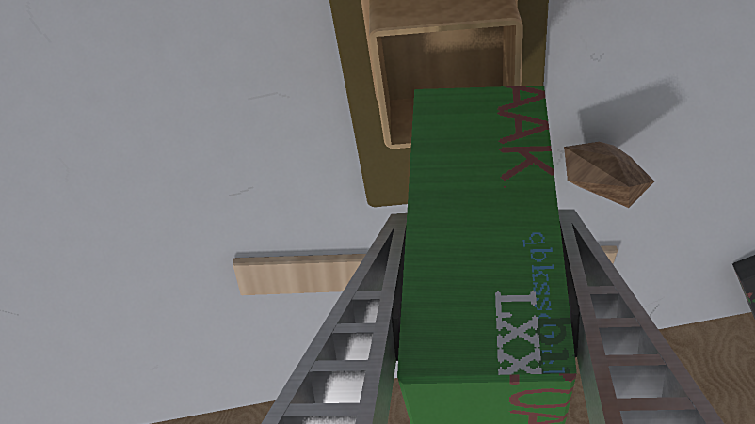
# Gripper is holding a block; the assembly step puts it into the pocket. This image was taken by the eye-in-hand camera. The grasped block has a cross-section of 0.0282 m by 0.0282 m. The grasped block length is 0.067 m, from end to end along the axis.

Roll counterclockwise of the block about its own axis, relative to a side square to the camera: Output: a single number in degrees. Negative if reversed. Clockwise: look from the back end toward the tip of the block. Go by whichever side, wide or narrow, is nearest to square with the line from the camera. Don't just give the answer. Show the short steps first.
Across its tip, its midline runs from [423, 131] to [536, 127]
Square to the camera, that would run from [423, 131] to [536, 127]
So it's rolled about 0°
Answer: 0
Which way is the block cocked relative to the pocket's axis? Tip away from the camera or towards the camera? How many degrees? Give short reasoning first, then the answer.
Tip at [480, 129]
50 mm back along its center line: [485, 322]
If it were straight, that would be at [512, 300]
The difference has a component of 19.9 px away from the camera
At about 3.19 px/mm, that's 19.9 / 3.19 = 6.2 mm
Its back end leans asin(6.2 / 50) = 7° that way, so its tip points towards the camera
Answer: Towards, 7°
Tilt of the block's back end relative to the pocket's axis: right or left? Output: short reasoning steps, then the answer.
Tip at [480, 129]
50 mm back along its center line: [485, 322]
If it were straight, that would be at [512, 300]
The difference has a component of 30.7 px left
At about 5.41 px/mm, that's 30.7 / 5.41 = 5.7 mm
Its back end leans asin(5.7 / 50) = 7° that way, so its tip points right
Answer: Left
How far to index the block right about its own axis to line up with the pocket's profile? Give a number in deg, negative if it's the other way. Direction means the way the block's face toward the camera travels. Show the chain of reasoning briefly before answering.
Across its tip, its midline runs from [423, 131] to [536, 127]
Matched to the pocket, that would run from [423, 130] to [536, 128]
So it's rolled about 1° left
Answer: 1
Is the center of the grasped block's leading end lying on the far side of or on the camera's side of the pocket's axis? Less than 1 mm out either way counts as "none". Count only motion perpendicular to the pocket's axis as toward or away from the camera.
Far side
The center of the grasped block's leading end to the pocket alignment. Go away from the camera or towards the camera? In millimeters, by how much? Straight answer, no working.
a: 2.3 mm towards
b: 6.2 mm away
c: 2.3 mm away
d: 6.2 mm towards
d
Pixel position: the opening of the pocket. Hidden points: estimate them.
[449, 88]
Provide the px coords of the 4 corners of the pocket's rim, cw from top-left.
[376, 36], [515, 25], [513, 133], [391, 144]
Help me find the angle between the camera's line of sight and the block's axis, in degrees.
46°
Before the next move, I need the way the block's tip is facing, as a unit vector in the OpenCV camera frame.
[0.00, -0.79, 0.62]
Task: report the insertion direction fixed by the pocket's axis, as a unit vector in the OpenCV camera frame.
[-0.10, -0.69, 0.72]
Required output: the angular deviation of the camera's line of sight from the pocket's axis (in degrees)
35°
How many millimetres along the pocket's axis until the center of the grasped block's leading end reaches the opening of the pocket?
9.3 mm
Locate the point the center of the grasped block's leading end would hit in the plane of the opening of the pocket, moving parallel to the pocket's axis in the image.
[475, 105]
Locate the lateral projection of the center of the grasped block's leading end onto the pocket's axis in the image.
[453, 112]
